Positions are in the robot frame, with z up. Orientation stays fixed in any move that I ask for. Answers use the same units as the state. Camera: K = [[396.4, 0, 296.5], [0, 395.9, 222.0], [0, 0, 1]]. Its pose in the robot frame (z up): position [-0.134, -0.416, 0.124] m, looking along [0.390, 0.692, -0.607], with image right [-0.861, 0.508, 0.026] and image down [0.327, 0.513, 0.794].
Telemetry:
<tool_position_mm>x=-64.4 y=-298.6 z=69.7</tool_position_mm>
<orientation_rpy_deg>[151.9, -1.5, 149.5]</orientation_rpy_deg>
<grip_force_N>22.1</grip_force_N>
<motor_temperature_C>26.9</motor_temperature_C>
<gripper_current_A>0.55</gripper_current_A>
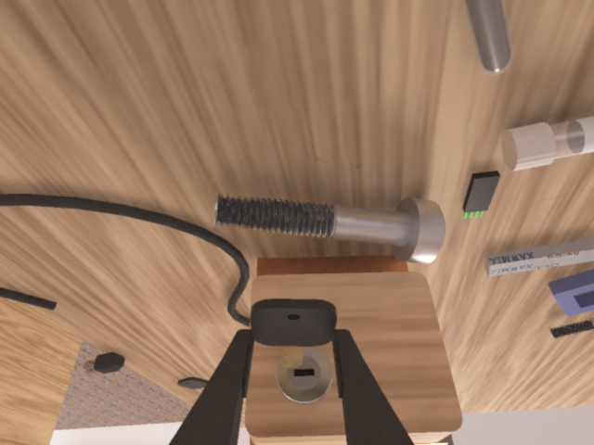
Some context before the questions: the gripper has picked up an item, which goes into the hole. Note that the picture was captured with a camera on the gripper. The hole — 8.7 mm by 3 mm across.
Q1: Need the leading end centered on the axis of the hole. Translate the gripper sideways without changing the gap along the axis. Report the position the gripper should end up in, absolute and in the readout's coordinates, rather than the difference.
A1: x=-68.6 y=-296.1 z=70.6
